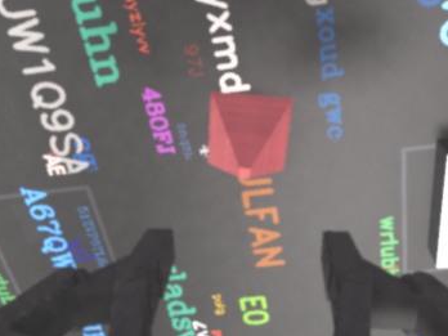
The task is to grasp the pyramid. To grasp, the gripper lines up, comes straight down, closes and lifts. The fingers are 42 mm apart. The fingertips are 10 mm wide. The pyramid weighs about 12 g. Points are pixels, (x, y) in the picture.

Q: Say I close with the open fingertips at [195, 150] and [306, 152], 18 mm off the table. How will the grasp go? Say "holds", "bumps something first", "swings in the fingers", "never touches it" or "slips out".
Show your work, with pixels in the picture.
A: Way in: clear.
The fingers overlap it by 16 mm from their tips.
Width at the pads: 17 mm
Once gripped, the pads press on it about 25° from head-on.
Weight: about 12 g
Center of mass: [247, 142], 0 mm horizontally from the middle of where it's gripped
The pads can hold that.
Answer: holds
